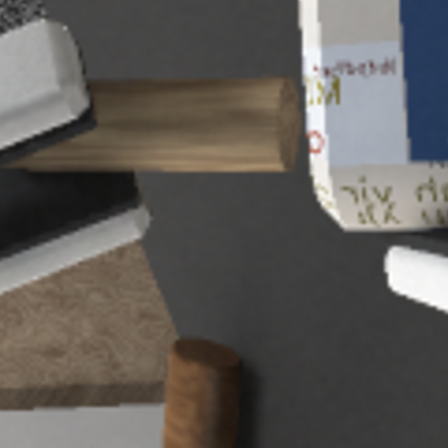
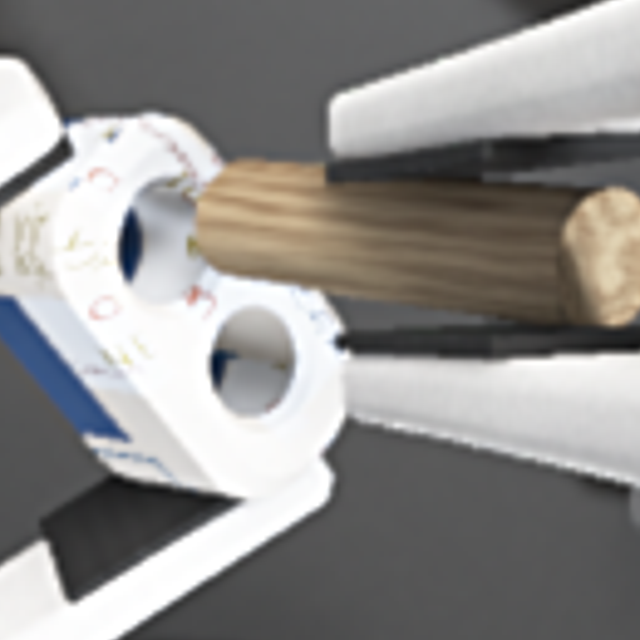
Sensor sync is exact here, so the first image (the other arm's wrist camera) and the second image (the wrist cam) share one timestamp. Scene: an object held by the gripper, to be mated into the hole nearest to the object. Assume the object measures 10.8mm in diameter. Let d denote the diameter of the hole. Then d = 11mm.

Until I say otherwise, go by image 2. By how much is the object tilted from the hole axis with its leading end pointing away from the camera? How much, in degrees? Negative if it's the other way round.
-1
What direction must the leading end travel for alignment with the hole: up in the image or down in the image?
Down
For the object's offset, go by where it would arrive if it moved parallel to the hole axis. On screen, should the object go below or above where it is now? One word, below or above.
below
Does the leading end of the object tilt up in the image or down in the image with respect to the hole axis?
Up
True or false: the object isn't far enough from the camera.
False
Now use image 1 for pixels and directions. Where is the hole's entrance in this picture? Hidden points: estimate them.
[328, 128]
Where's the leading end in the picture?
[288, 124]
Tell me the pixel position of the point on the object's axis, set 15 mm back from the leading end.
[158, 124]
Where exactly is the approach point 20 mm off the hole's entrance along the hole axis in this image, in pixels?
[152, 137]
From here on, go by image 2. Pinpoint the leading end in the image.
[241, 219]
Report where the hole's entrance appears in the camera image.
[172, 247]
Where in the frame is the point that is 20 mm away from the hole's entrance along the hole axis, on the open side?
[335, 252]
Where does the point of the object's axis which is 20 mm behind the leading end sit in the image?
[417, 239]
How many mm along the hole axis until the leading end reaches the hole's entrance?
5.4 mm
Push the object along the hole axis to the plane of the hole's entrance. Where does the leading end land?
[199, 219]
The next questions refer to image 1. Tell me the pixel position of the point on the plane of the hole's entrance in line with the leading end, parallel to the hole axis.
[337, 122]
